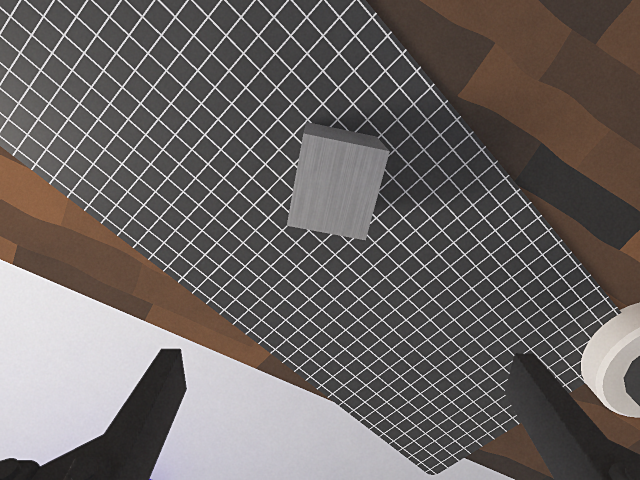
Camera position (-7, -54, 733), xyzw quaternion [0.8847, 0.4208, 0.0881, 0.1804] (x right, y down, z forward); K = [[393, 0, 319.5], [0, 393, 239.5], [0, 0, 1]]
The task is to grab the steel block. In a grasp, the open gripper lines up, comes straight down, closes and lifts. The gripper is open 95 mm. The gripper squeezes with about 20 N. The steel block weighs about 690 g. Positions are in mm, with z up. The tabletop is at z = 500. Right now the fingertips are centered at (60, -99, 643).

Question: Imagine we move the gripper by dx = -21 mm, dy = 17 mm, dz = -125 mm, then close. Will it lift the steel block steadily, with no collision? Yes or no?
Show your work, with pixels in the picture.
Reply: Open fingertips: (248, 175) and (418, 178)
Their height above the table: 18 mm
Way in: clear.
The fingers overlap it by 28 mm from their tips.
Width at the pads: 44 mm
Once gripped, the pads press on it about 10° from head-on.
Weight: about 690 g
Center of mass: (334, 178), 1 mm horizontally from the middle of where it's gripped
The pads can hold that.
Answer: Yes
